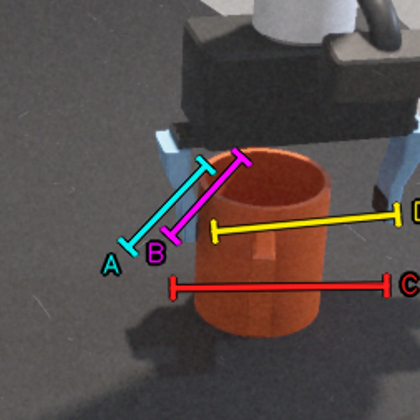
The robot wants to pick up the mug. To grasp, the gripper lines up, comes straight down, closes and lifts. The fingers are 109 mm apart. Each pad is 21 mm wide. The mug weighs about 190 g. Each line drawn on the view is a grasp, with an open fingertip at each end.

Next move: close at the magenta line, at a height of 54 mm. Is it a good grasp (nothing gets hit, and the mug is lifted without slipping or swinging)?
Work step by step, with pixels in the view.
Open fingertips: (170, 235) and (241, 157)
Way in: clear.
The fingers overlap it by 29 mm from their tips.
They only catch its edge, so the first finger pushes it aside.
Answer: No
